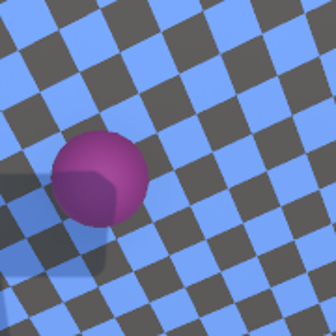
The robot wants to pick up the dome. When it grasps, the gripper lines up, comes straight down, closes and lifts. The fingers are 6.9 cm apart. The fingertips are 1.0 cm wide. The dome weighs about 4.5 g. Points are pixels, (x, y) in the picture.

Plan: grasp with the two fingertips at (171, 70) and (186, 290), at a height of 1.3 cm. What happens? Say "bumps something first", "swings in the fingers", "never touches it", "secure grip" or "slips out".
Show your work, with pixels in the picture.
Way in: clear.
Between the pads: nothing. They close 1.1 cm to the side of it.
Answer: never touches it
